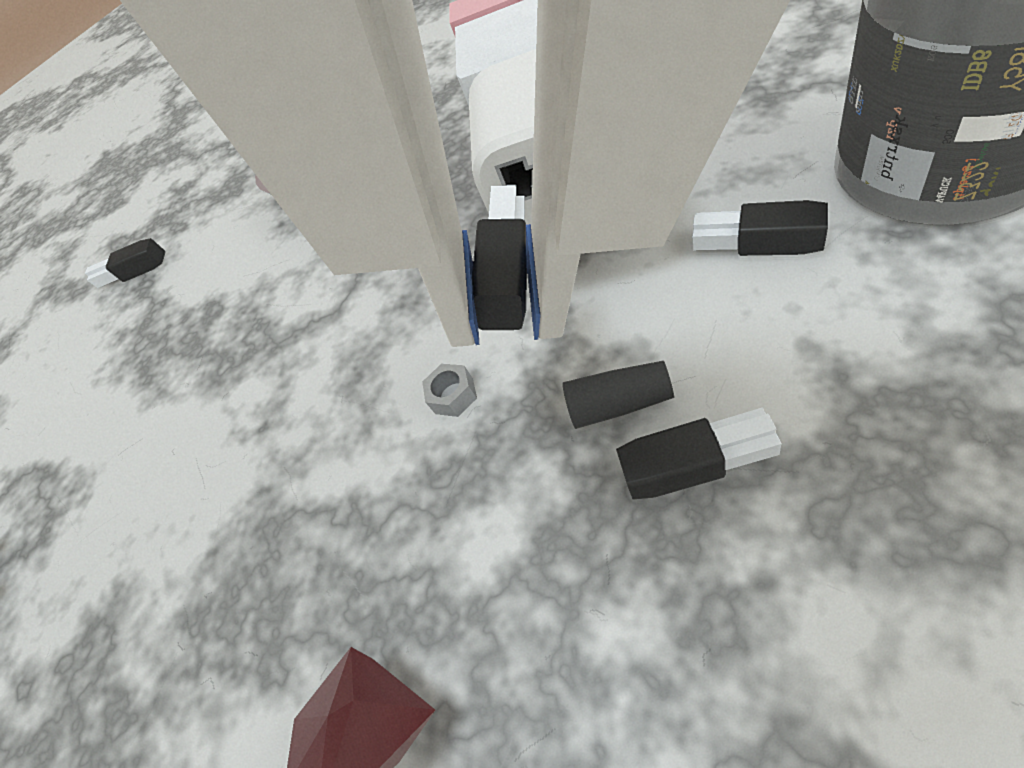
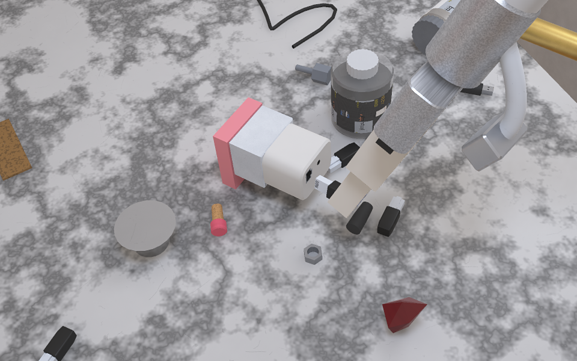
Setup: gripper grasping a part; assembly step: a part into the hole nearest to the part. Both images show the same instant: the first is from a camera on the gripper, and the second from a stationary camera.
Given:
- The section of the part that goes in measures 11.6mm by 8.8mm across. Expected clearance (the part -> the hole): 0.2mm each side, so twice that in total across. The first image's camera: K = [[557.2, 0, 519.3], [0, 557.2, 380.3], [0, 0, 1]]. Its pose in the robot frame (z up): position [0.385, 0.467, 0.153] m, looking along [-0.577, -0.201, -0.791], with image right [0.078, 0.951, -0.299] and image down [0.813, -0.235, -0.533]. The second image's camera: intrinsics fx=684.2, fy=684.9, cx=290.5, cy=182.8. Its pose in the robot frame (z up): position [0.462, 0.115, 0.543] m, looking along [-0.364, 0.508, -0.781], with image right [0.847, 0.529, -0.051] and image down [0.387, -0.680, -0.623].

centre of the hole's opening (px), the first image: (517, 181)
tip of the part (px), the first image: (504, 203)
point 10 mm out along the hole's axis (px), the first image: (519, 203)
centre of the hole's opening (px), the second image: (308, 175)
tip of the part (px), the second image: (317, 181)
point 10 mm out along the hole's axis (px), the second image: (317, 179)
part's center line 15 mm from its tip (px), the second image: (330, 188)
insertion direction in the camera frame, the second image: [-0.85, -0.39, 0.36]
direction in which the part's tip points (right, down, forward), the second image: [-0.79, -0.43, 0.43]
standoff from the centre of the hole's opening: 11.5 mm
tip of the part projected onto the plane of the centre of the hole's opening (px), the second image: (306, 176)
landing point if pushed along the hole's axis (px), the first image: (502, 178)

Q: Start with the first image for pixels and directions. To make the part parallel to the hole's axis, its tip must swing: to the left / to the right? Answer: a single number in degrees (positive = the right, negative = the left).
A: -6

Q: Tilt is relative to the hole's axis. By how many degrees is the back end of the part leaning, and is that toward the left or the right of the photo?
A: 6°, toward the left.

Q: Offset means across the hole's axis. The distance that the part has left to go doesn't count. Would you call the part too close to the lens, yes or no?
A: Yes

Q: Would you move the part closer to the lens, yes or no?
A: No

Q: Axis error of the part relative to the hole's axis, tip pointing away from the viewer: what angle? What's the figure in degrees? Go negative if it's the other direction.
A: 1

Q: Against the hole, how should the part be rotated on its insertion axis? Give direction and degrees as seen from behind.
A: Anticlockwise 15°

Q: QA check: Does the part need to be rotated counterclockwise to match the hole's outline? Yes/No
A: Yes

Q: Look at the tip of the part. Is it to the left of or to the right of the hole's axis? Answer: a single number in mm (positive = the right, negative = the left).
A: -4.2

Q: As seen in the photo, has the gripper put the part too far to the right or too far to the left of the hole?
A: It has put it too far to the left.
